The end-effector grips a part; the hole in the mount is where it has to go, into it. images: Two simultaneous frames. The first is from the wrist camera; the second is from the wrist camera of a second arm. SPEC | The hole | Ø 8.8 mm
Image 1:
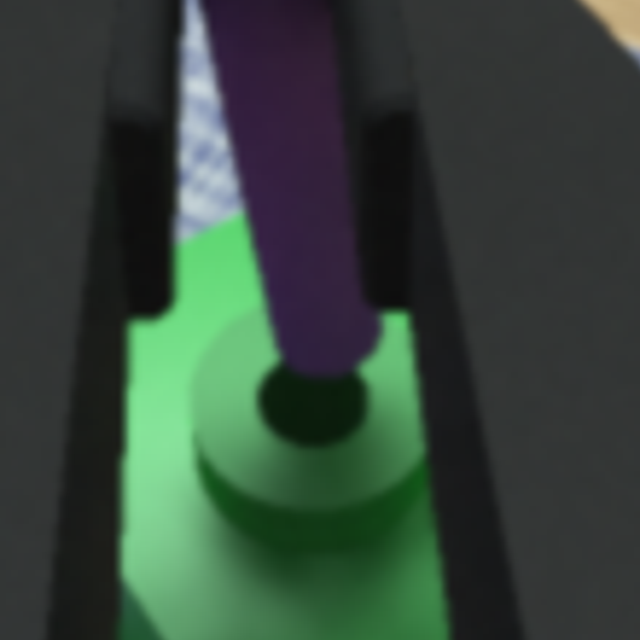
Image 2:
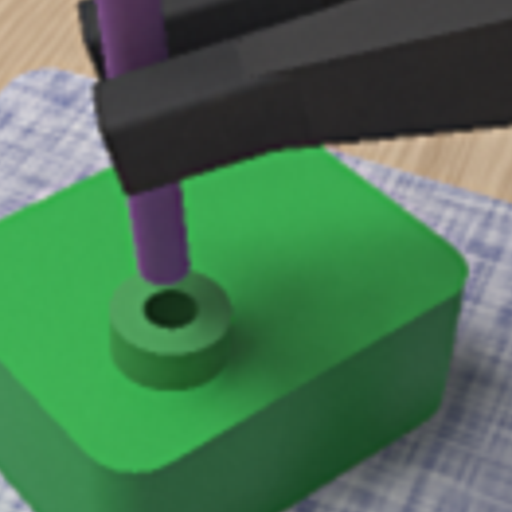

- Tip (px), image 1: [328, 331]
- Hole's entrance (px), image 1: [313, 398]
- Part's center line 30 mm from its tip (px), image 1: [273, 35]
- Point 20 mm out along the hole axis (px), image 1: [312, 257]
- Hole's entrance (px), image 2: [170, 309]
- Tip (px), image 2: [164, 265]
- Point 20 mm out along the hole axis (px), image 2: [173, 212]
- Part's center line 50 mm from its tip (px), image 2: [131, 16]
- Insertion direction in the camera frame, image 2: [0.01, 0.73, 0.68]
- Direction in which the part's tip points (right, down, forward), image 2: [0.11, 0.64, 0.76]
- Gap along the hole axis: 8 mm
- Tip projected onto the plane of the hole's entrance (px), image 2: [163, 304]
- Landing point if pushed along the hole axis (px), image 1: [327, 387]
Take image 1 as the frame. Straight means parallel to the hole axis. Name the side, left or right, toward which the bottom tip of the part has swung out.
right
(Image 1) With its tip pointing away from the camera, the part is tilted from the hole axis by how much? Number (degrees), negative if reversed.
-6
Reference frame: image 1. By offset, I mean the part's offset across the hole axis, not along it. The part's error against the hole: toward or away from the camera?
Away
